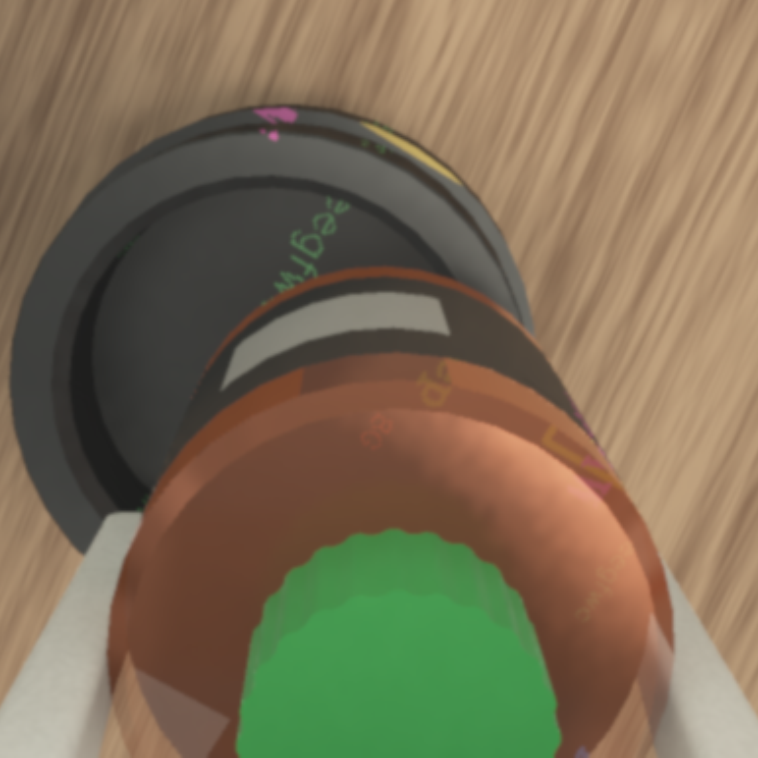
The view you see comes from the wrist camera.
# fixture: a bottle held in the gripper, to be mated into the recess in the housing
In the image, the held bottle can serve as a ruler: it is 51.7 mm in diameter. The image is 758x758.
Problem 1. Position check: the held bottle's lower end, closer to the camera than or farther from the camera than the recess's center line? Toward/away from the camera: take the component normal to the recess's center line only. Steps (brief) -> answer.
Leading end at (379, 453), recess at (270, 393)
Gap along the axis ≈ 8.7 mm
Pushed straight in, it lands at (380, 432)
Its miss has a component of 14.4 px farther from the camera
Scale that way ≈ 6.86 px/mm
Offset = 14.4 / 6.86 = 2.1 mm
Answer: Farther
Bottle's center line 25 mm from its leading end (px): (384, 527)
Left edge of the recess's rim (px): (69, 348)
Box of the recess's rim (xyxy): [67, 191, 473, 585]
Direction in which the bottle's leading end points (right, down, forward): [-0.04, -0.16, 0.99]
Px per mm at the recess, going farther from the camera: 6.9
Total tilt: 3°
